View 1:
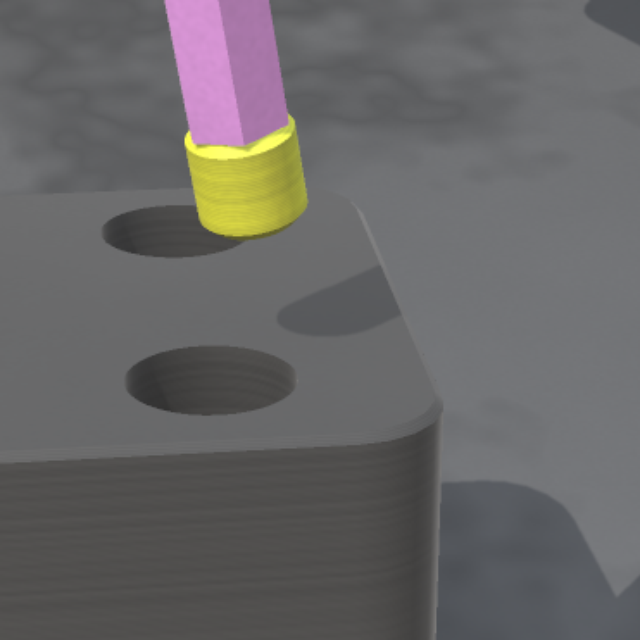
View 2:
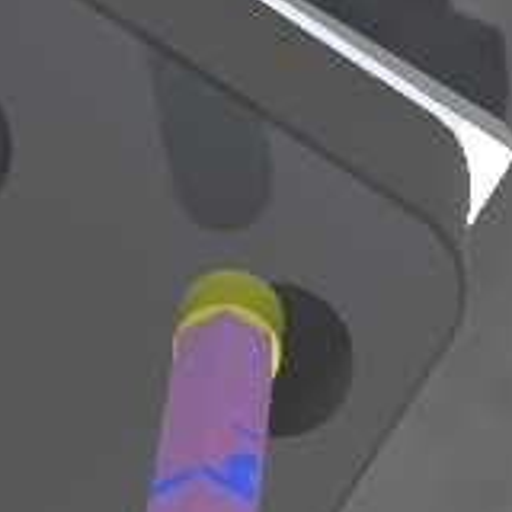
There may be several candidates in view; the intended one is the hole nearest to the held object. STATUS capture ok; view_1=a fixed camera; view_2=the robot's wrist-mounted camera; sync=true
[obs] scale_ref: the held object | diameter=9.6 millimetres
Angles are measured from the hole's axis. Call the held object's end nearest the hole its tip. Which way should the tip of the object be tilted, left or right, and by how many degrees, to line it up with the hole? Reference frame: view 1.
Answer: Left, 9 degrees

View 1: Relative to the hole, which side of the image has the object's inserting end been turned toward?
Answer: Right

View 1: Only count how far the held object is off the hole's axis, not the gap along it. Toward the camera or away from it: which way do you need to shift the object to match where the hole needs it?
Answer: Toward

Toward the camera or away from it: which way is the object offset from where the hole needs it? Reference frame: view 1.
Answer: Away

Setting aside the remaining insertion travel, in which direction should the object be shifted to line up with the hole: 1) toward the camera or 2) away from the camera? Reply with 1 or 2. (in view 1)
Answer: 1

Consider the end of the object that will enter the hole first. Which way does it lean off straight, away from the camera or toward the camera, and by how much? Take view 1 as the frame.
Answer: Away from the camera, 8°

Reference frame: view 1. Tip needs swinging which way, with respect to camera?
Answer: Toward the camera.

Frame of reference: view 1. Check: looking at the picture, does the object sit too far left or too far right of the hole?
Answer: Too far right

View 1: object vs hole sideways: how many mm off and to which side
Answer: 4.0 mm, right

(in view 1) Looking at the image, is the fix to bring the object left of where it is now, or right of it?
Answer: The fix is to bring it left.
